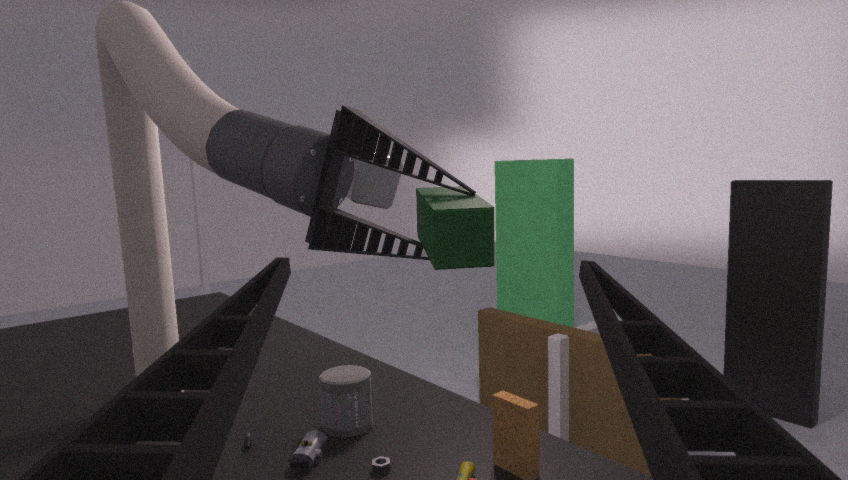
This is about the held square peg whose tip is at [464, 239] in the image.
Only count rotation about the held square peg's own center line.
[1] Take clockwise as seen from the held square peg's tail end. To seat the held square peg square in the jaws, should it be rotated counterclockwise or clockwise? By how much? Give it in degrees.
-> 17 deg counterclockwise
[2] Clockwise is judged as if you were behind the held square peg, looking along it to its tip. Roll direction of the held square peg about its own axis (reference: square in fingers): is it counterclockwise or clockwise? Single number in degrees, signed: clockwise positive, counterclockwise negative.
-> 17
